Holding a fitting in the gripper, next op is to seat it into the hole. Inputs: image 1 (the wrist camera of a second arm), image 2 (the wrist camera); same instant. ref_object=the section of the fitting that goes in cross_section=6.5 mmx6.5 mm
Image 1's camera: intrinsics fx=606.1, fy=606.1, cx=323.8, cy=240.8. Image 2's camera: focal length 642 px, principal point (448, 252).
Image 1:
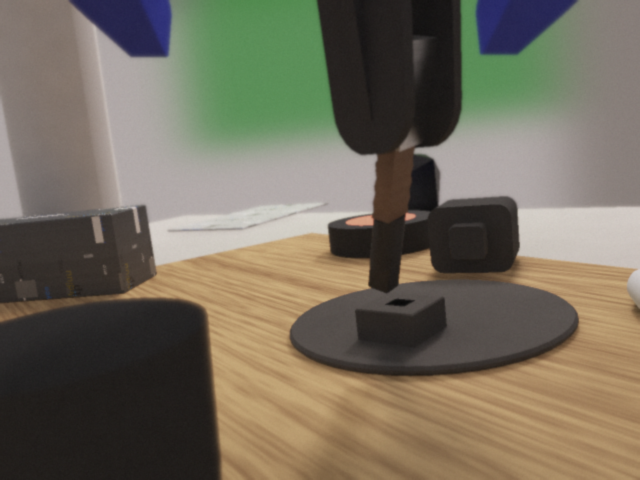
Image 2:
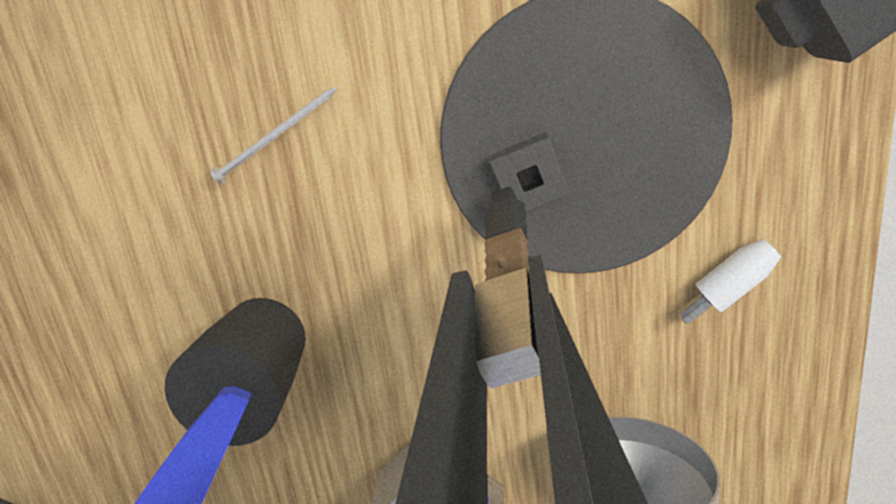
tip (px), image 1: (383, 286)
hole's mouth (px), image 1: (399, 302)
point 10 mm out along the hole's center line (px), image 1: (396, 268)
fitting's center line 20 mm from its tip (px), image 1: (389, 218)
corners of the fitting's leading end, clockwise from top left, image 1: (366, 286), (379, 278), (399, 285), (387, 294)
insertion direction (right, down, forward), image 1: [0.11, 0.98, 0.16]
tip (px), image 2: (504, 197)
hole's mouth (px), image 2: (530, 178)
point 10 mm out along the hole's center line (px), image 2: (531, 187)
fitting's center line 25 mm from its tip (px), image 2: (506, 250)
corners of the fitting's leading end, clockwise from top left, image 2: (490, 192), (510, 185), (519, 202), (498, 209)
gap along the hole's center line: 7.2 mm
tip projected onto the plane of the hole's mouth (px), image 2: (504, 190)
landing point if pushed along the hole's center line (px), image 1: (385, 311)

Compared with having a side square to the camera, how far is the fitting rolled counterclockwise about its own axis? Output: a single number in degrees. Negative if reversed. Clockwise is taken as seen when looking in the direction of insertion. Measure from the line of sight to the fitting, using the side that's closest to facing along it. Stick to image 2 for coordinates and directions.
21

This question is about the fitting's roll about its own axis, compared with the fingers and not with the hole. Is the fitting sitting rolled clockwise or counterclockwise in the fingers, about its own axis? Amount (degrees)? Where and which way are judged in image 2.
11° counterclockwise

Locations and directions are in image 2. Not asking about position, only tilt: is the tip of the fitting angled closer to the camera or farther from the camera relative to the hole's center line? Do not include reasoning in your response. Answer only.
closer

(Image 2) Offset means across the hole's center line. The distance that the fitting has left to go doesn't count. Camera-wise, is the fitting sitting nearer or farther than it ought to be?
farther

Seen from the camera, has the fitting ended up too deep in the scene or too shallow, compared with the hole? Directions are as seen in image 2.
Too deep
